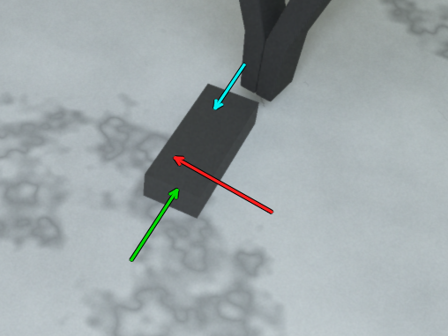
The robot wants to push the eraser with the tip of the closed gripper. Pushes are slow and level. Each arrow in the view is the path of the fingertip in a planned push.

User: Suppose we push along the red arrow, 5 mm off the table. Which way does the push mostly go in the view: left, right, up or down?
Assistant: left

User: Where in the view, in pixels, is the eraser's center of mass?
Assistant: (202, 147)

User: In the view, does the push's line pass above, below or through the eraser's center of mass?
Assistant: Below it

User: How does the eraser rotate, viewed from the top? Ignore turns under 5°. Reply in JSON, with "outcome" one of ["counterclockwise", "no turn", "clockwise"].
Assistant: {"outcome": "clockwise"}
